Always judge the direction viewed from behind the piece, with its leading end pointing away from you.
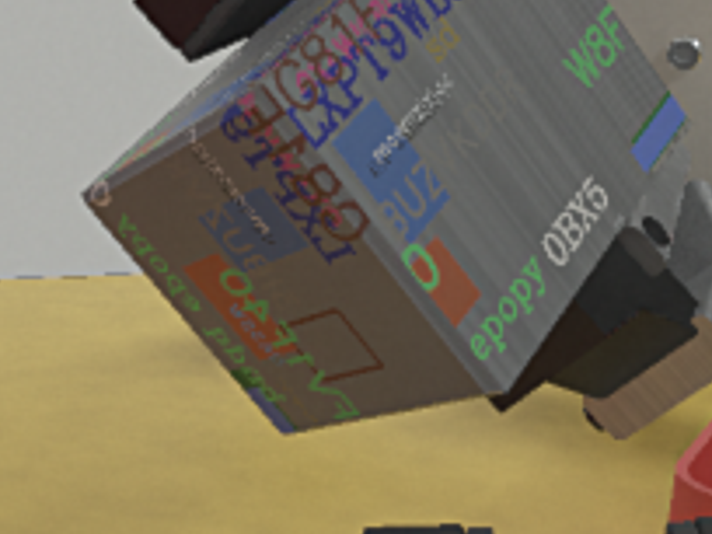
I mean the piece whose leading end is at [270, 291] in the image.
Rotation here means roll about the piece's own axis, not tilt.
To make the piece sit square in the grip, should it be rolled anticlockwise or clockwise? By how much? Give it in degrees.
clockwise, 14.5 degrees
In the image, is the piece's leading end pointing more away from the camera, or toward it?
toward
